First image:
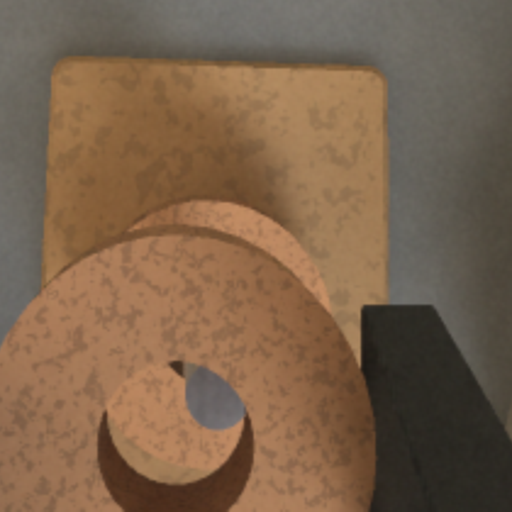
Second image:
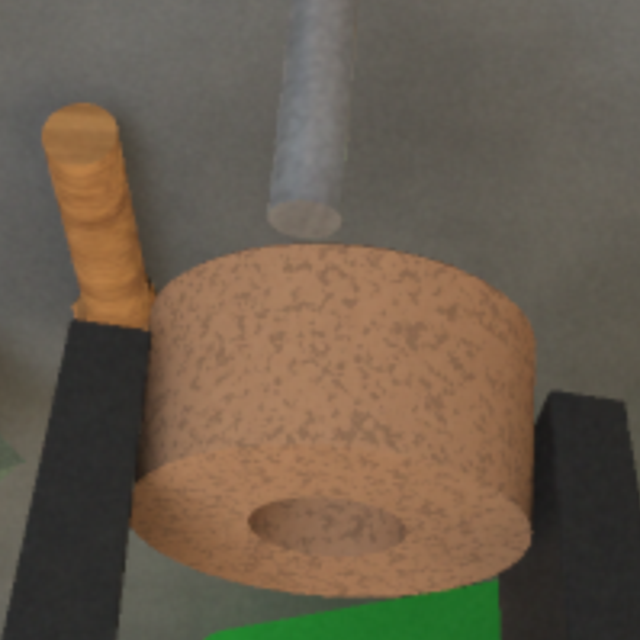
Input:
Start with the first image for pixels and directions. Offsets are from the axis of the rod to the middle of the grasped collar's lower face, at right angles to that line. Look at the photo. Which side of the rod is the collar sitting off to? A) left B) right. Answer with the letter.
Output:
A

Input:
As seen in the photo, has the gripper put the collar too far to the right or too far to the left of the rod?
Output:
It has put it too far to the left.

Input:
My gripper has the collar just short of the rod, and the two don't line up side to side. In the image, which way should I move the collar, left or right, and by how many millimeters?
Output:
Right, 3.9 mm

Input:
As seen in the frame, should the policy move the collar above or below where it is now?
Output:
Below

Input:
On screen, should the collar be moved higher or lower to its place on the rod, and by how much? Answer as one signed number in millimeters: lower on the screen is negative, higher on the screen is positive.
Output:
-0.6 mm
